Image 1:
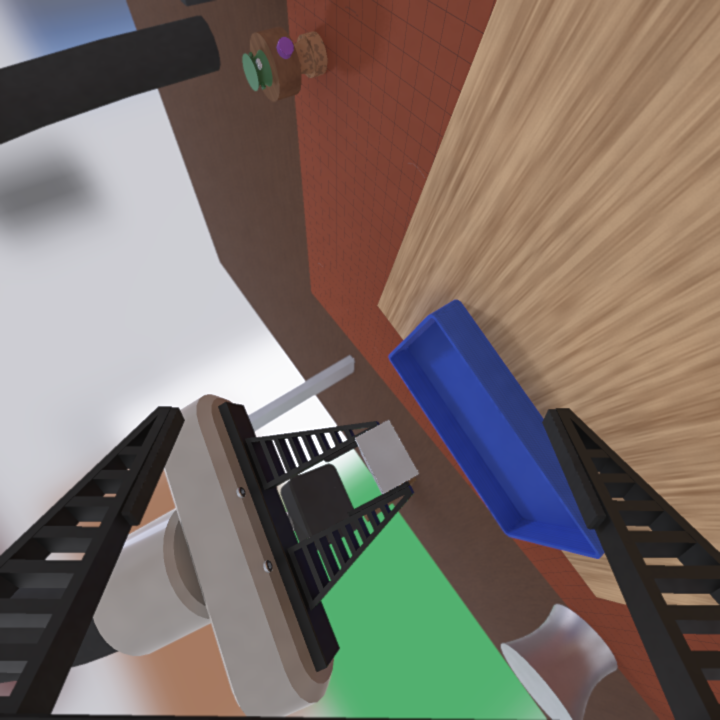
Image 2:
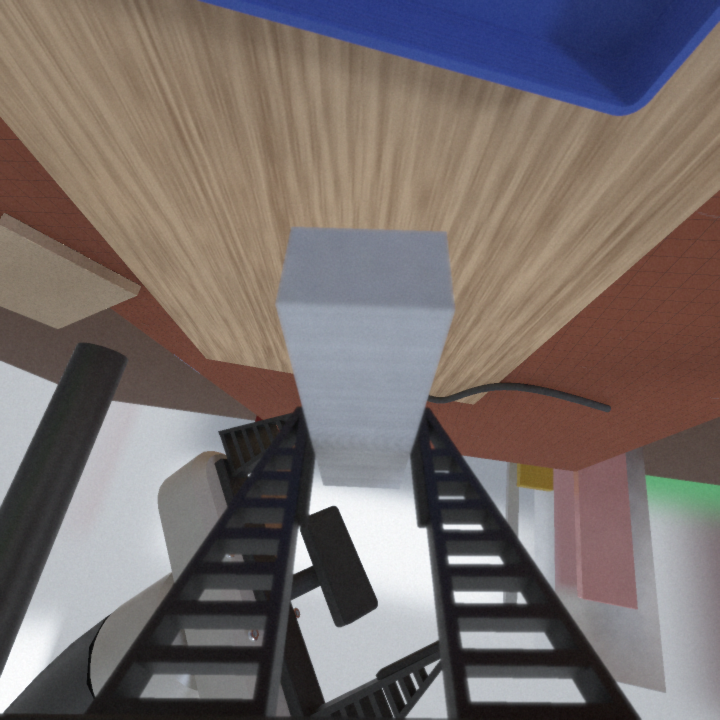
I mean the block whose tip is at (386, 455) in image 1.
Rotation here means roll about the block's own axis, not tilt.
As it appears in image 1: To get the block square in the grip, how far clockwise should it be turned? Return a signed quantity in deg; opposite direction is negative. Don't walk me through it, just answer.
2
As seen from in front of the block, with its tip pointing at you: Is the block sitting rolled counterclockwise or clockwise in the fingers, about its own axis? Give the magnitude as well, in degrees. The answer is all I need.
Counterclockwise, 2°
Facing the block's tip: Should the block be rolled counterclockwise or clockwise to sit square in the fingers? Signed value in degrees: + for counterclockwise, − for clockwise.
-2
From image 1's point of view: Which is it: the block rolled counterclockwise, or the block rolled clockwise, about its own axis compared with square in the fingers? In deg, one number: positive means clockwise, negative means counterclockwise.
-2
